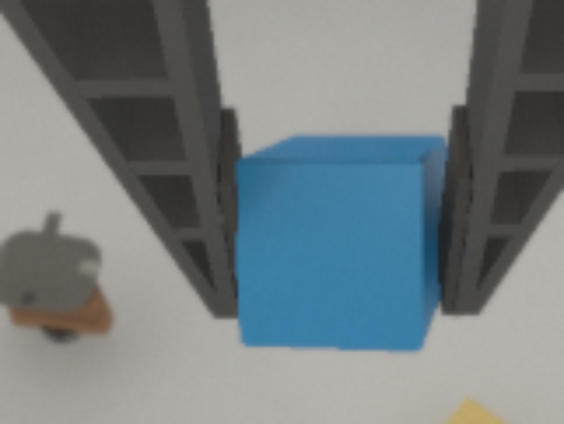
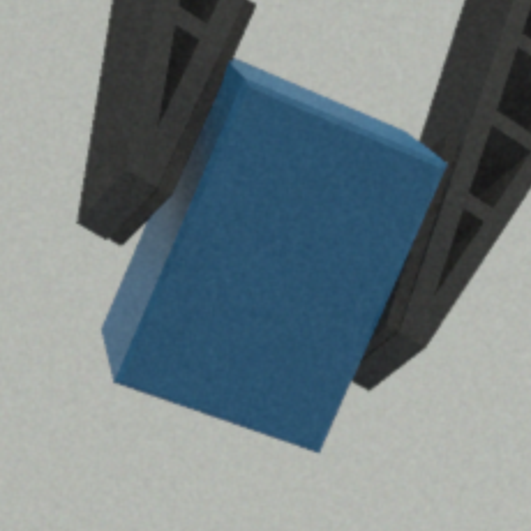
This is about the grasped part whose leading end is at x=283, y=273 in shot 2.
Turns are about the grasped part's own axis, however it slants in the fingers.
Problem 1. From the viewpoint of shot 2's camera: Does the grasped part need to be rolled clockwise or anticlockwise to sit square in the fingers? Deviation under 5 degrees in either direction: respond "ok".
Clockwise

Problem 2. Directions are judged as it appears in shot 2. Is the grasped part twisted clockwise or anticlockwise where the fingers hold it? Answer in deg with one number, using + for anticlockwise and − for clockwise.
9.7
